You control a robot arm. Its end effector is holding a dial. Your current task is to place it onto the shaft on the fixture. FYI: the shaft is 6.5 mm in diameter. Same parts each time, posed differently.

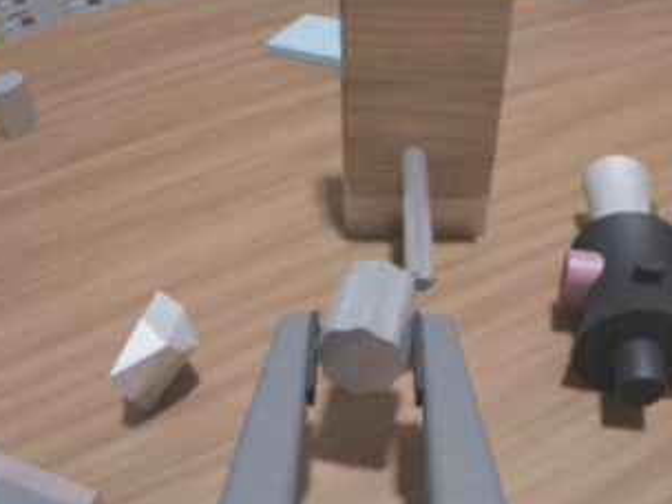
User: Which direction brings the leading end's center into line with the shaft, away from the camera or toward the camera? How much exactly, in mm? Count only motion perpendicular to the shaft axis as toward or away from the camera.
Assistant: 3.3 mm away
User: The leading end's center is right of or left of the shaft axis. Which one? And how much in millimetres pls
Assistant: 8.8 mm left
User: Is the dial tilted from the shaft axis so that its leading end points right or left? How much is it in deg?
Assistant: 10 degrees right

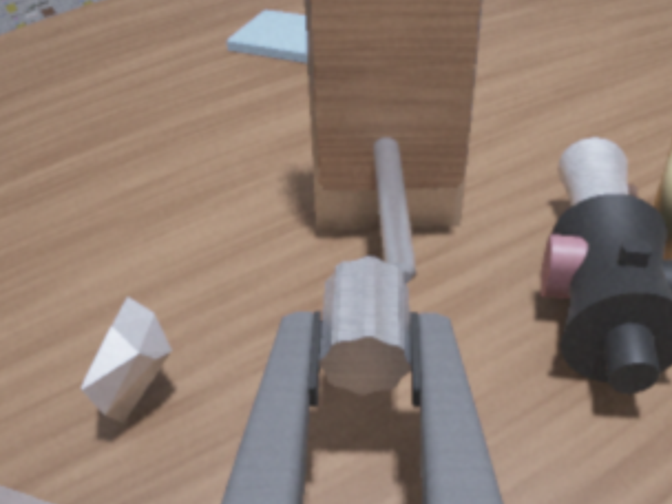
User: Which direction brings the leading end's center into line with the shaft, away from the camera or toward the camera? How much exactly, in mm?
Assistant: 0.9 mm toward
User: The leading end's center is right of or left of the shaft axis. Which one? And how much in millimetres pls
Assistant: 7.3 mm left
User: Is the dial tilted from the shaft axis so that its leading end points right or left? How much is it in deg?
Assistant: 4 degrees right

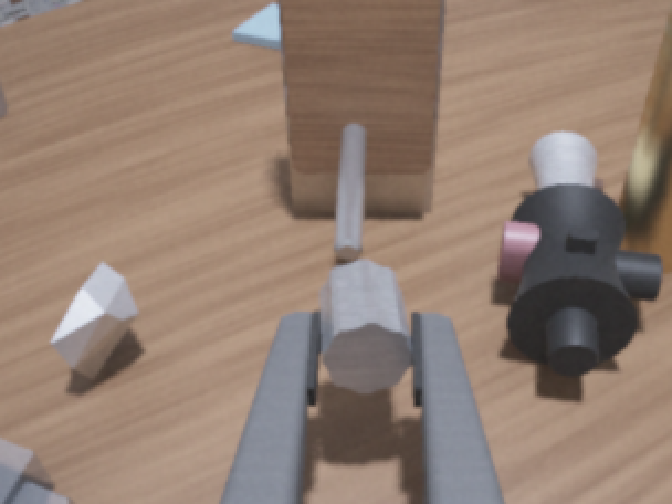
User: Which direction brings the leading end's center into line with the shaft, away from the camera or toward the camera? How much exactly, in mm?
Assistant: 0.4 mm toward
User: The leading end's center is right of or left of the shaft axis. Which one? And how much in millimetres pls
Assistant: 3.1 mm right
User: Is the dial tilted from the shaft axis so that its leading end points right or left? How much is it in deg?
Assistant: 5 degrees left

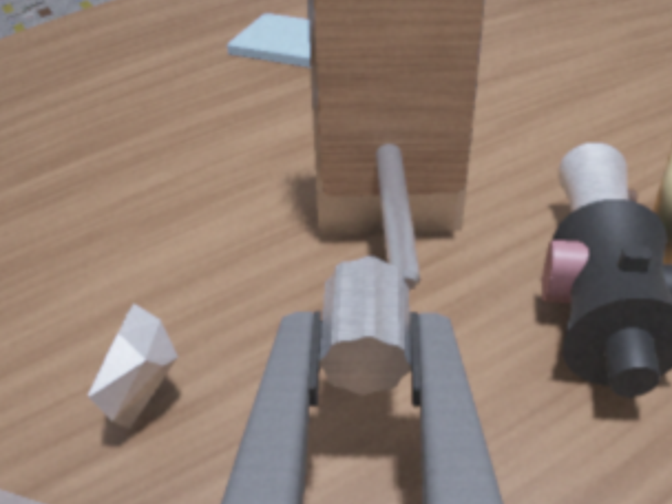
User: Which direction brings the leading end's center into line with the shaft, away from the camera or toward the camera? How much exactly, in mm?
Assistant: 1.5 mm away
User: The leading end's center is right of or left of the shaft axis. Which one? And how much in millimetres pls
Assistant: 8.1 mm left
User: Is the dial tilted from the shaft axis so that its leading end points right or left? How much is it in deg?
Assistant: 4 degrees right

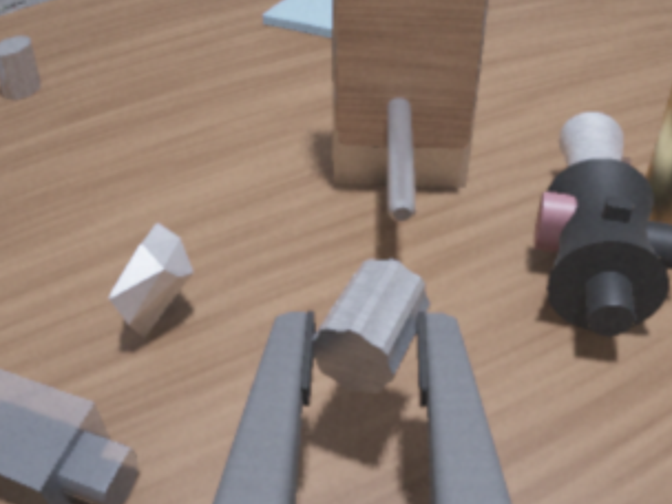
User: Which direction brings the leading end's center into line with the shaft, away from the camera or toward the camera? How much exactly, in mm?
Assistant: 0.2 mm away
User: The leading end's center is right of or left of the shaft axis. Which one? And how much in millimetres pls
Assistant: 2.7 mm left
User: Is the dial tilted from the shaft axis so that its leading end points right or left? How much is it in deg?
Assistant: 21 degrees right
